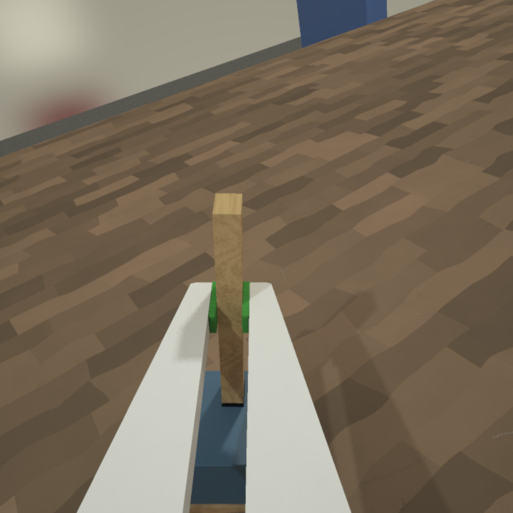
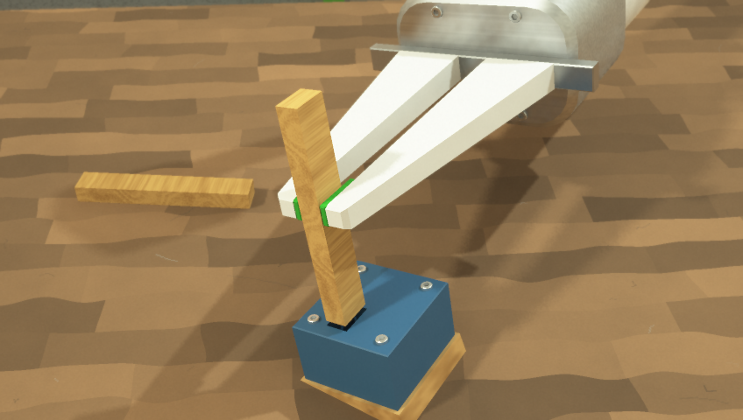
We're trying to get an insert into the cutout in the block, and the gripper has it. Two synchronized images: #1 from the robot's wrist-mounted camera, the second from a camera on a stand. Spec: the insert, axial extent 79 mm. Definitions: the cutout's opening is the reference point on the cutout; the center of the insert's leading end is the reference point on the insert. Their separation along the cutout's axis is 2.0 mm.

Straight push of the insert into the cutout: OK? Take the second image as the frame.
Yes. It's lined up and straight, so slide it straight in.
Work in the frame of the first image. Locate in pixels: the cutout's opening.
(233, 393)
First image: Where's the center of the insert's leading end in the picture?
(233, 389)
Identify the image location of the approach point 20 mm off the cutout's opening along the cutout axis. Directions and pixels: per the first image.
(232, 356)
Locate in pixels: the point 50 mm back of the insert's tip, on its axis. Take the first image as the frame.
(230, 285)
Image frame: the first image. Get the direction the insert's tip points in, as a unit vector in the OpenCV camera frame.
[-0.01, 0.82, 0.57]
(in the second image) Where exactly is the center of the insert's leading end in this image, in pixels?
(345, 312)
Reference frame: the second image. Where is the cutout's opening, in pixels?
(346, 317)
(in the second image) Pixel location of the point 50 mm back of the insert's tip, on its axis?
(317, 185)
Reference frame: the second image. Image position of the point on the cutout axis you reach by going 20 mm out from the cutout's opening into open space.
(336, 269)
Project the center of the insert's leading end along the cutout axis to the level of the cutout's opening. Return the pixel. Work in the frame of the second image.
(346, 317)
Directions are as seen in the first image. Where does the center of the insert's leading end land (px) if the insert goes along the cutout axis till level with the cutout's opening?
(233, 393)
